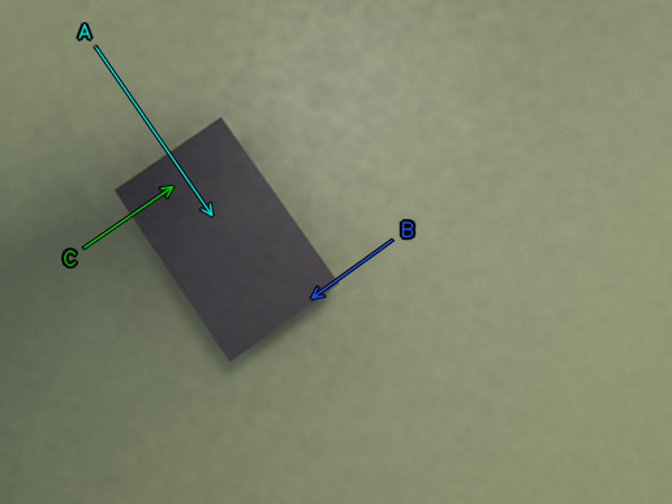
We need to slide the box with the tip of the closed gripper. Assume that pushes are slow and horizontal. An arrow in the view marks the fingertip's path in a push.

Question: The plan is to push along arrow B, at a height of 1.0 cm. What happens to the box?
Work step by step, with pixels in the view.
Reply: The push goes from (392, 240) to (312, 297).
In the view, it goes mostly left.
The center of mass is at (230, 237).
The push's line passes below the center of mass.
Pushing left, below the center of mass, turns it clockwise.
Answer: It slides, and turns clockwise by about 25° (seen from above).
